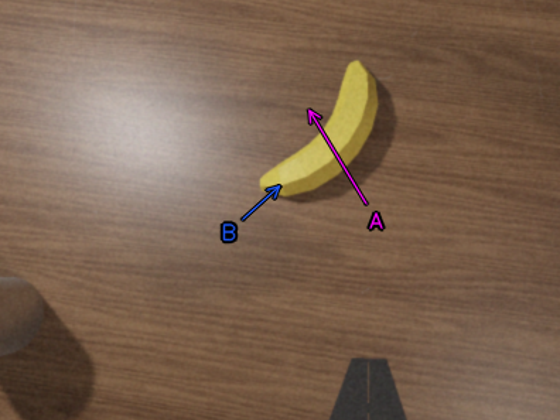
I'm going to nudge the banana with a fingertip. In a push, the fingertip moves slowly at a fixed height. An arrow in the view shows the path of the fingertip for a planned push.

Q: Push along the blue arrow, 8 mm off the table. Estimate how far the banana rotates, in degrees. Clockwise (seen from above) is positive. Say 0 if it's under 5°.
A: 0
